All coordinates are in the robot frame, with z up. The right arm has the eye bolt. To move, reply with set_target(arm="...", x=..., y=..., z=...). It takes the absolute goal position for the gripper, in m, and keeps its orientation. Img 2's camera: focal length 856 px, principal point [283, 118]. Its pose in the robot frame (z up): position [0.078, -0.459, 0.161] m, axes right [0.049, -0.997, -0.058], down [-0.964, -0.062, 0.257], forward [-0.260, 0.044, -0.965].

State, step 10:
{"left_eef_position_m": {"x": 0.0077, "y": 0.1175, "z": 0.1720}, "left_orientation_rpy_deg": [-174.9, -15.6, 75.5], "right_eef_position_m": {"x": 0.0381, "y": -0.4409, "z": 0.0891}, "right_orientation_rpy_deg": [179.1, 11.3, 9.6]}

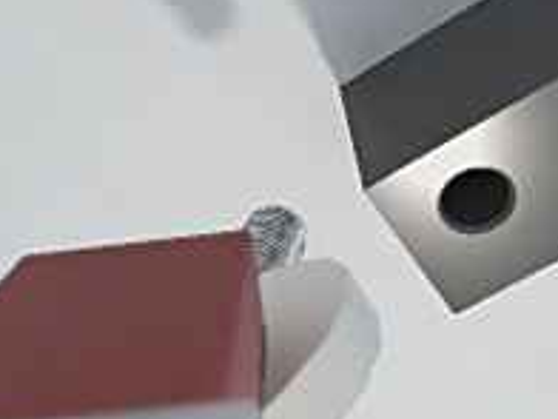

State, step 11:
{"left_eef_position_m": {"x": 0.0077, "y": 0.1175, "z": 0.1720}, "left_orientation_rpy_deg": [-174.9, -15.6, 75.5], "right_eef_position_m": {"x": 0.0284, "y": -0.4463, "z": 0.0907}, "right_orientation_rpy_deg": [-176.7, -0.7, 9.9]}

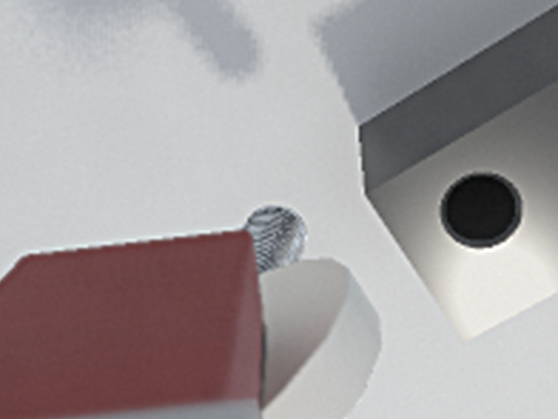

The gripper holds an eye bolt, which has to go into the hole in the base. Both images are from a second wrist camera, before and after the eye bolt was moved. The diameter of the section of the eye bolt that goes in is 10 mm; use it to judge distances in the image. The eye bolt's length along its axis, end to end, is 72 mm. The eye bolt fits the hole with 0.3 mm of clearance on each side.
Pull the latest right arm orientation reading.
[-176.7, -0.7, 9.9]
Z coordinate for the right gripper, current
0.0907
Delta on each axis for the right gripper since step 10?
{"x": -0.0097, "y": -0.0054, "z": 0.0016}
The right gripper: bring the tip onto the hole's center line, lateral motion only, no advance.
set_target(arm="right", x=0.0340, y=-0.4769, z=0.0907)
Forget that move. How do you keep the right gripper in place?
set_target(arm="right", x=0.0284, y=-0.4463, z=0.0907)
